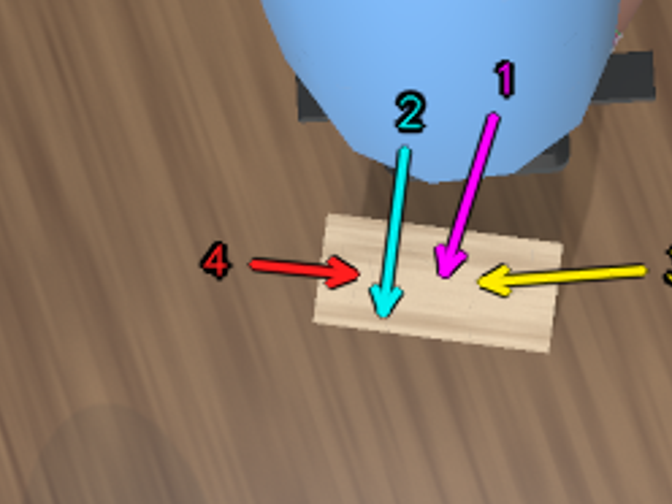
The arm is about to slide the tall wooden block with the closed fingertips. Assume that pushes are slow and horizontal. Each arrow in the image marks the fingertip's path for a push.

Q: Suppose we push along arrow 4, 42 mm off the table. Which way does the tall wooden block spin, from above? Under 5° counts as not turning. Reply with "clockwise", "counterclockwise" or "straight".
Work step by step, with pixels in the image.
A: The push goes from (254, 264) to (352, 274).
In the image, it goes mostly right.
The center of mass is at (446, 284).
The push's line passes through the center of mass.
Pushing right, through the center of mass, slides it with almost no turn.
Answer: straight
